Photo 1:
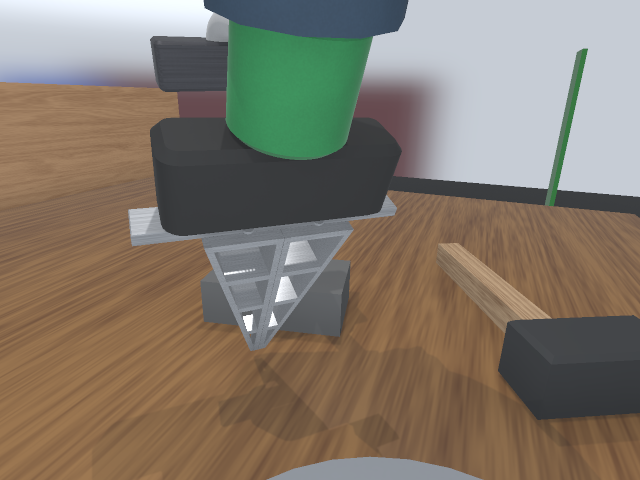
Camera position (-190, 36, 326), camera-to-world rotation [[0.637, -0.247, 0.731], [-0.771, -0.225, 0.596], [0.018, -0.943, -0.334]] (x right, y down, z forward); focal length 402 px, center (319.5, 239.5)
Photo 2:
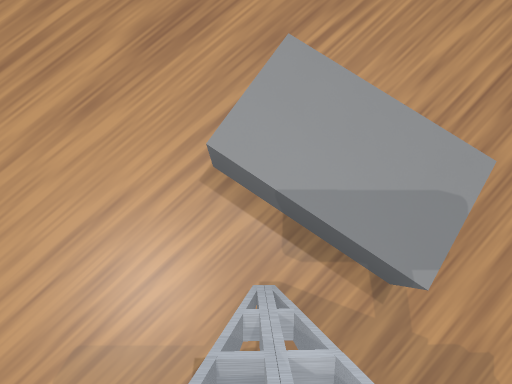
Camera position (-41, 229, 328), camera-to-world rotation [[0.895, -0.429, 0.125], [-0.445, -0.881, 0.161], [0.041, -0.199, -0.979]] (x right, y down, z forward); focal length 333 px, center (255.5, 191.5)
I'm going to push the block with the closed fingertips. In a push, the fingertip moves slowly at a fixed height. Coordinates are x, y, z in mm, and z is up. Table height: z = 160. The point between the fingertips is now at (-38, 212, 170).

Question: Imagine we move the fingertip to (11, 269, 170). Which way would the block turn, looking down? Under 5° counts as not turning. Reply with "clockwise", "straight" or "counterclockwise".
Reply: clockwise

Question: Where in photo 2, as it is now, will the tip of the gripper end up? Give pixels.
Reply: (299, 140)

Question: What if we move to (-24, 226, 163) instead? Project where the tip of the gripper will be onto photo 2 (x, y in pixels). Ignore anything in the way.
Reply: (276, 249)

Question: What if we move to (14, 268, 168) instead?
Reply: (305, 140)
